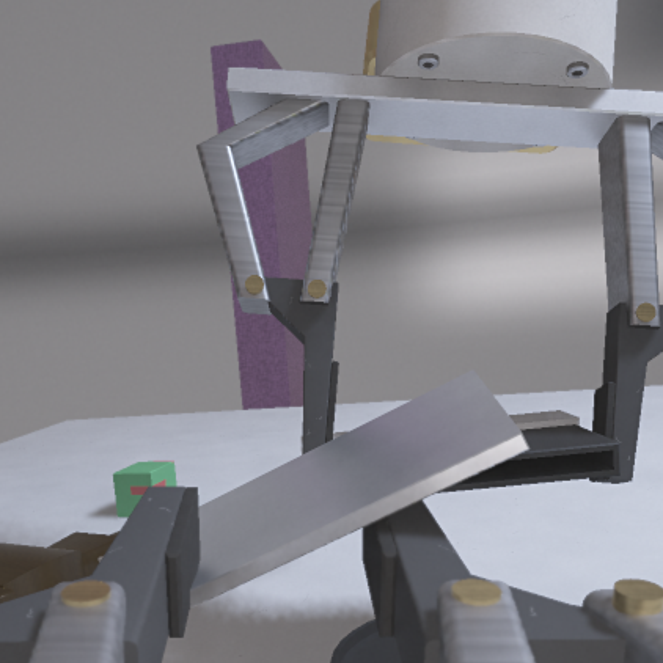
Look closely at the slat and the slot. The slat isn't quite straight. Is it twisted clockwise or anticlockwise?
anticlockwise
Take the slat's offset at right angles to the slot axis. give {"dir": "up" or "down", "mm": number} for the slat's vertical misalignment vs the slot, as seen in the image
{"dir": "up", "mm": 8.5}
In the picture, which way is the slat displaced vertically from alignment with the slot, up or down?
Up
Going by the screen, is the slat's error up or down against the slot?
The error is up on the screen.
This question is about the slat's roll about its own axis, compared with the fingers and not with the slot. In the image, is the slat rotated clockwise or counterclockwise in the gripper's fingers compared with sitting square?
counterclockwise
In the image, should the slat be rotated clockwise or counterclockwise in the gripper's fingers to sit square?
clockwise
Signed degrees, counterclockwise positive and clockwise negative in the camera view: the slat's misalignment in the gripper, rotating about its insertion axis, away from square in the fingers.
28°
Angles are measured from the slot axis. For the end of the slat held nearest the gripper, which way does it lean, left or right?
left
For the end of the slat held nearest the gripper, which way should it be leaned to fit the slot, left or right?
right
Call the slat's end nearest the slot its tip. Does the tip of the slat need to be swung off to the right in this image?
No.
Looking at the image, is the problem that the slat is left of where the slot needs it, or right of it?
It's left of it.
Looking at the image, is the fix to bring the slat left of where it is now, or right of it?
The fix is to bring it right.
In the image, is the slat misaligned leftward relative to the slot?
Yes
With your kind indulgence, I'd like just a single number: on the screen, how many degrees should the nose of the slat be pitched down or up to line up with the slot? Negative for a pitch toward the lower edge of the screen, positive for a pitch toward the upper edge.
-2°
